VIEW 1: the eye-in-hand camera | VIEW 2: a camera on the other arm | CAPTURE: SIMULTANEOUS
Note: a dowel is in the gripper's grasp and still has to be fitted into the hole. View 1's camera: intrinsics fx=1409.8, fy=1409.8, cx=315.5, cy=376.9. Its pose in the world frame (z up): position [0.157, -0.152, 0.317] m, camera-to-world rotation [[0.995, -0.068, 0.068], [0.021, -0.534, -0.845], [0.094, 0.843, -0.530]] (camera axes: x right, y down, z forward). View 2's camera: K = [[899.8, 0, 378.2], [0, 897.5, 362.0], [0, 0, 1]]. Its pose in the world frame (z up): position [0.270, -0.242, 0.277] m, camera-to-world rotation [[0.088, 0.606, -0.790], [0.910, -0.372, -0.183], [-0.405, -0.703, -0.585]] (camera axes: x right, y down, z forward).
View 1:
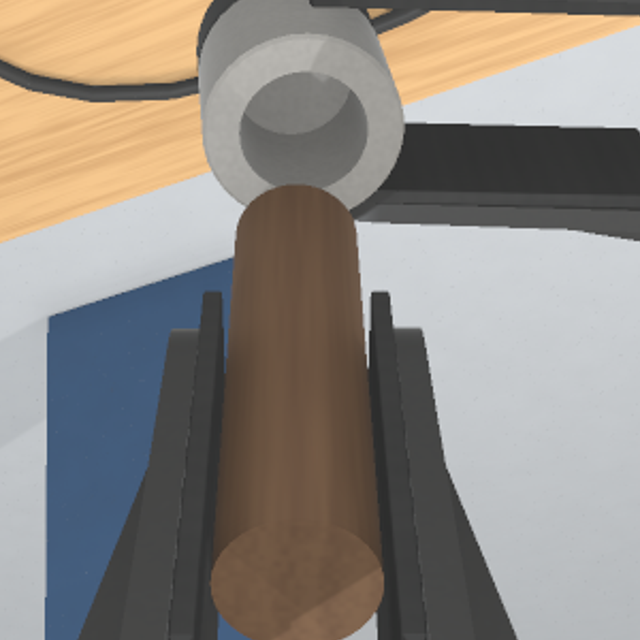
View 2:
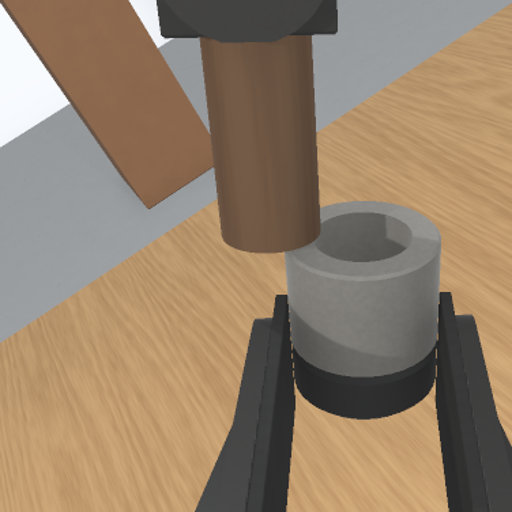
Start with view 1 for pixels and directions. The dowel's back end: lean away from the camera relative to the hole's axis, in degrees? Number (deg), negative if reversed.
-1

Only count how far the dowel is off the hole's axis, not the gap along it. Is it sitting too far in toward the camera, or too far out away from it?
Too far out away from it

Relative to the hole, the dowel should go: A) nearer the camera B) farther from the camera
A

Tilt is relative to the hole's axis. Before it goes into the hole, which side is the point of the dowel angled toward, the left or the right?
It's angled toward the right.

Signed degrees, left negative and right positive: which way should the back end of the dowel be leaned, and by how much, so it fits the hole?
+5°

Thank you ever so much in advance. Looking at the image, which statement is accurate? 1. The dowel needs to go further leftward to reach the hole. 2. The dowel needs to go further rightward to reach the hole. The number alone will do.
2
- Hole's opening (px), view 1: [304, 133]
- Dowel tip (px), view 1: [296, 239]
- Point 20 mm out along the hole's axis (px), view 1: [323, 225]
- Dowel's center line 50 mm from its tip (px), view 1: [297, 552]
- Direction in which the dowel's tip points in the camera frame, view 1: [-0.01, -0.56, 0.83]
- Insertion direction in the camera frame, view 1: [-0.09, -0.56, 0.83]
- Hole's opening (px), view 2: [362, 236]
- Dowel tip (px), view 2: [271, 231]
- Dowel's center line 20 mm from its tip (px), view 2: [259, 76]
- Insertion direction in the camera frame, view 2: [0.00, 0.79, 0.61]
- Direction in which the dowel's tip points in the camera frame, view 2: [0.01, 0.84, 0.54]
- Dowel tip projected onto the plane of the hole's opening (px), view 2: [271, 236]
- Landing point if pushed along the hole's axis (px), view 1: [295, 236]
